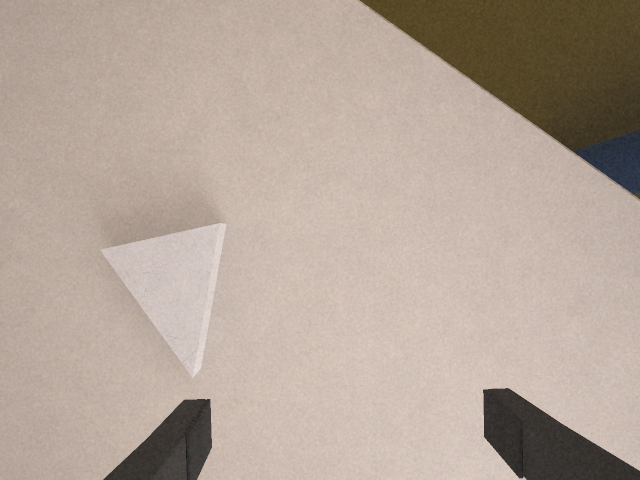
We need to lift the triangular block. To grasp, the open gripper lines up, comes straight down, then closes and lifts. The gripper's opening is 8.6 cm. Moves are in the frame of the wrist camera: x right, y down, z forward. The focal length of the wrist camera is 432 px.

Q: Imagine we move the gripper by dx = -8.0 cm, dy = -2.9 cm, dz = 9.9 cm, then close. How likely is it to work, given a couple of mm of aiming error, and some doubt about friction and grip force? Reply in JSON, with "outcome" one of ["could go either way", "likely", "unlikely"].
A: {"outcome": "likely"}

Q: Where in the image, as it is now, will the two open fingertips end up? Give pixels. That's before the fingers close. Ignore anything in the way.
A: (109, 292) and (267, 287)
